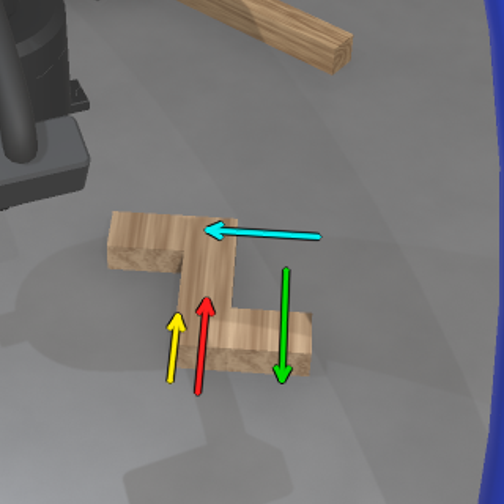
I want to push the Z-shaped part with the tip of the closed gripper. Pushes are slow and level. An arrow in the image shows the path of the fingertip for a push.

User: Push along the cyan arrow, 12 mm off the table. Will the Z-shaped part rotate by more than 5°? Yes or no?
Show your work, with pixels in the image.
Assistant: The push goes from (318, 236) to (208, 230).
In the image, it goes mostly left.
The center of mass is at (206, 290).
The push's line passes above the center of mass.
Pushing left, above the center of mass, turns it counterclockwise.
Answer: Yes
